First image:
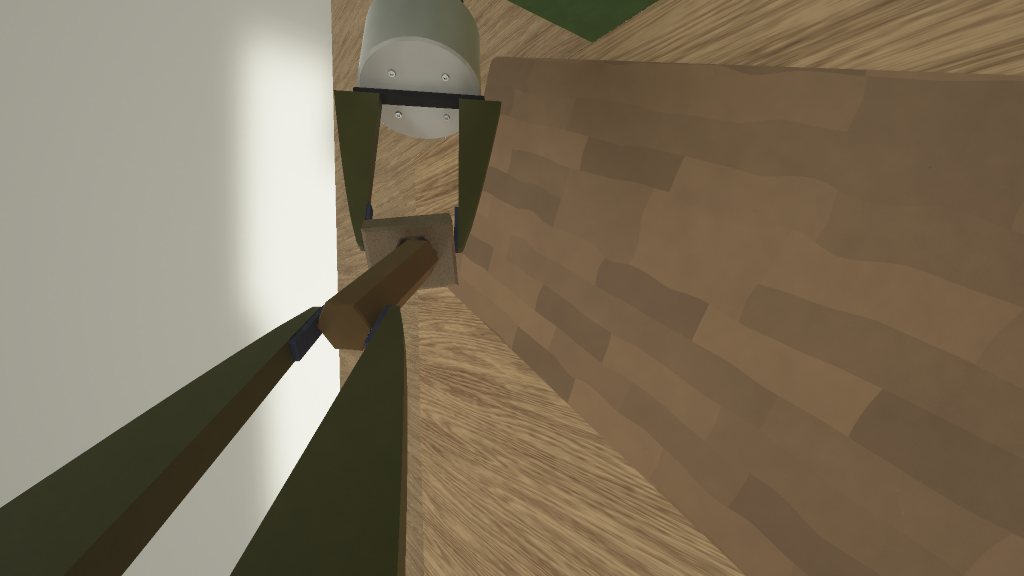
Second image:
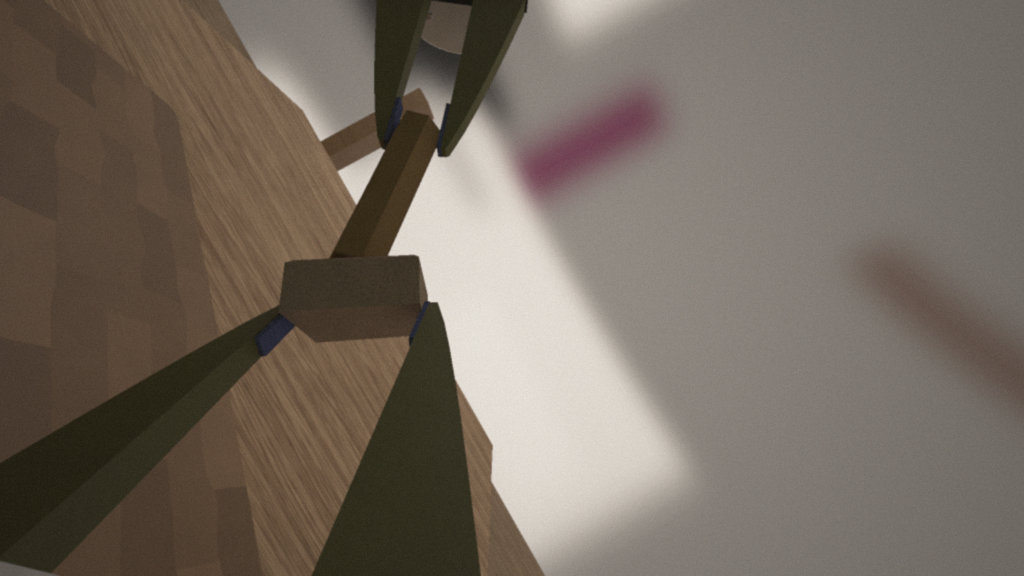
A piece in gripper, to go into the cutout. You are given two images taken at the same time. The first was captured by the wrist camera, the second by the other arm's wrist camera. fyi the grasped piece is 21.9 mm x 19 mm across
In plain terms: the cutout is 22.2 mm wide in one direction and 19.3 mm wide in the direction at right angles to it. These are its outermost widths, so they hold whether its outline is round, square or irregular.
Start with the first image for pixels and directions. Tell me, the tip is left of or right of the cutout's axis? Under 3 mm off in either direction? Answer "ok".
ok
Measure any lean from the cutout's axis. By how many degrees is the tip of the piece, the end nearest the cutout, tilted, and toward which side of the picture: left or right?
21.1° to the right
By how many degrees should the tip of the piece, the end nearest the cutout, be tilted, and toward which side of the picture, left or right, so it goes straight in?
21.1° to the left
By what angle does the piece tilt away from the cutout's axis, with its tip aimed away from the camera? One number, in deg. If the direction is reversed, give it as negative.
-1.3
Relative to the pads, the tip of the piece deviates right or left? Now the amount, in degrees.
9.3° right
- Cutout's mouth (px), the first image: (414, 255)
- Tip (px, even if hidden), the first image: (419, 257)
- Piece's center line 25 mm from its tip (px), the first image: (400, 274)
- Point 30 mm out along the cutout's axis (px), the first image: (415, 275)
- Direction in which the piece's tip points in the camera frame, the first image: [0.15, -0.39, 0.91]
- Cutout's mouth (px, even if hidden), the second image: (359, 274)
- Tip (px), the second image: (354, 266)
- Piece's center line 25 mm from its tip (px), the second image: (378, 216)
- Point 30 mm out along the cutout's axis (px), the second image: (362, 211)
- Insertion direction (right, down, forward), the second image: [0.10, 0.92, -0.39]
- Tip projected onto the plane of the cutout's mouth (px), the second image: (353, 275)
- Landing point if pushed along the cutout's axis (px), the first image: (419, 255)
